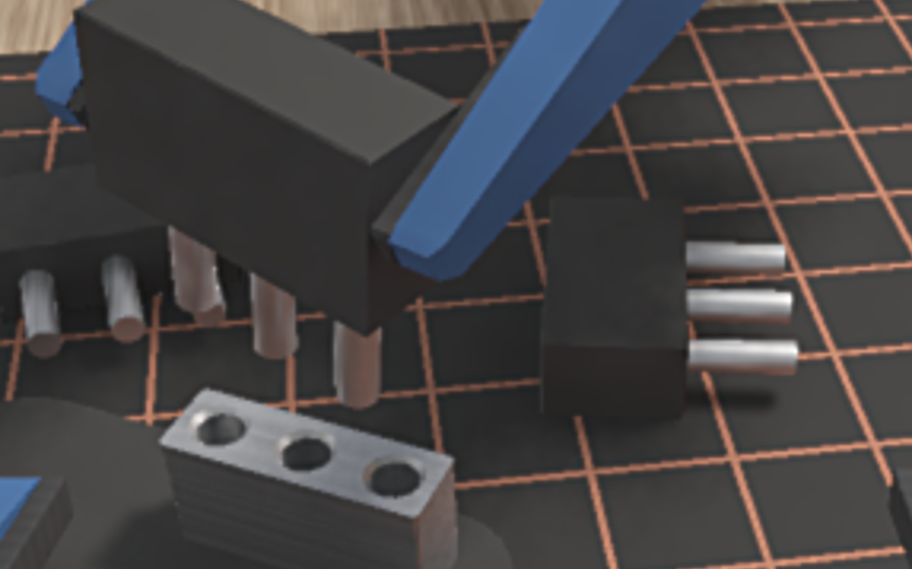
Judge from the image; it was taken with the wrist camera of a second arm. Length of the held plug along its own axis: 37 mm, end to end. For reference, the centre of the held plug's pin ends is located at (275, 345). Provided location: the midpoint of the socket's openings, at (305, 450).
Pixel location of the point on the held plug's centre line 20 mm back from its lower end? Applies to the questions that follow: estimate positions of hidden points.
(268, 198)
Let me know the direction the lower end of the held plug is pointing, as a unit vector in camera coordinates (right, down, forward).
[-0.10, 0.68, 0.72]
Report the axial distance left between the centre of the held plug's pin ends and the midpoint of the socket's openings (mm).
18.3
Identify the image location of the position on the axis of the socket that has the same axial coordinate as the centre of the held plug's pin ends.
(287, 332)
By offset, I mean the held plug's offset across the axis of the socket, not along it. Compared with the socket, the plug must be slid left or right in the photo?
Right
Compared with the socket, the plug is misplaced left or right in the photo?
Left
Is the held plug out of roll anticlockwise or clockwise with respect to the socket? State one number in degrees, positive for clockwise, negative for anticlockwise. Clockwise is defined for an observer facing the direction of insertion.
13
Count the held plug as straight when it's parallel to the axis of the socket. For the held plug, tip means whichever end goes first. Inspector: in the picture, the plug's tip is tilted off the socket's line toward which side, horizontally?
Left
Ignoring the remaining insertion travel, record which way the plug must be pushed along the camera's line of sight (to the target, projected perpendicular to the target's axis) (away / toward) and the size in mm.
Away, 1.9 mm
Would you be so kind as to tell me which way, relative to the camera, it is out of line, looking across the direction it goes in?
Toward the camera
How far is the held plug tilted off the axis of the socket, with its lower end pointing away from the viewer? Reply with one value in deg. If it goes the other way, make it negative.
3
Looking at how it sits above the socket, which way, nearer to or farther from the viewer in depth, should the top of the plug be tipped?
Away from the viewer
